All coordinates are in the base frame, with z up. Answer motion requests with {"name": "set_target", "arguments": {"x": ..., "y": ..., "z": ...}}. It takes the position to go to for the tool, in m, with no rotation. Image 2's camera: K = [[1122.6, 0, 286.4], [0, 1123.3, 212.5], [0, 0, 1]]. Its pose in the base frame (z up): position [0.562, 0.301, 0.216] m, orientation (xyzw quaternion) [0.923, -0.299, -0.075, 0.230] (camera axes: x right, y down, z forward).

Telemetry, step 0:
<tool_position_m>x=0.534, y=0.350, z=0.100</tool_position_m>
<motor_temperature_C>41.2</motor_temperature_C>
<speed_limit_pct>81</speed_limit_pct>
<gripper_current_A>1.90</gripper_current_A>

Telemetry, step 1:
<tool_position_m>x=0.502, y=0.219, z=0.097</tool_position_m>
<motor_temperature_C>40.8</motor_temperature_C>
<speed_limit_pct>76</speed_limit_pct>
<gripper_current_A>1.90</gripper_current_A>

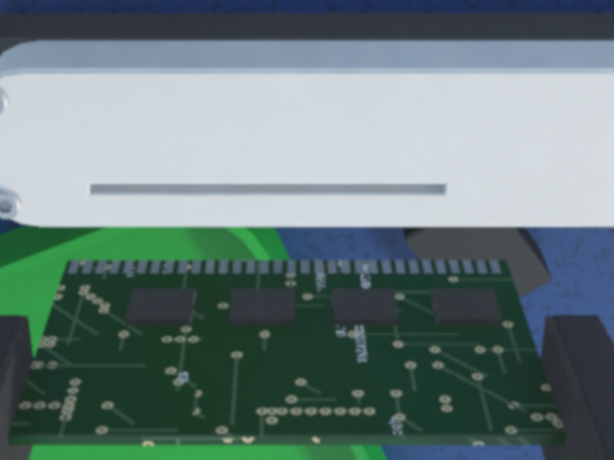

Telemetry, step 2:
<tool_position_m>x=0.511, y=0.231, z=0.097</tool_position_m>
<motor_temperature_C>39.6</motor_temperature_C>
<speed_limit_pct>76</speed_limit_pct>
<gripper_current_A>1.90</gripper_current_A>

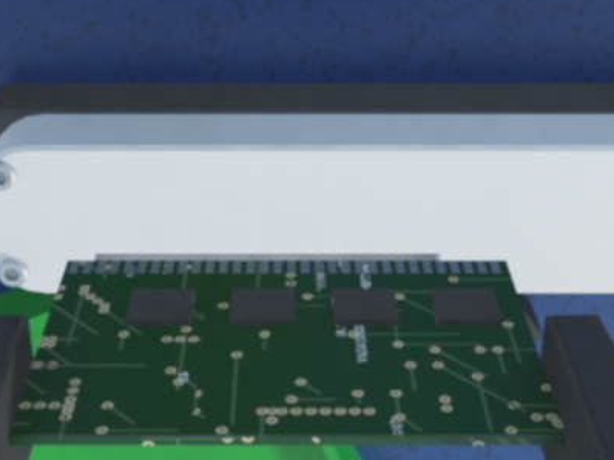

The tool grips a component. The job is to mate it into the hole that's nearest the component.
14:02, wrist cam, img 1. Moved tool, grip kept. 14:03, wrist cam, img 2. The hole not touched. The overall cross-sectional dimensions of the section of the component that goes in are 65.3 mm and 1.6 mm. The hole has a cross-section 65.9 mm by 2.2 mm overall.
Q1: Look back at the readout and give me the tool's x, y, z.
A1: x=0.511, y=0.231, z=0.097
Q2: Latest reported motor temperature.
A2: 39.6 C
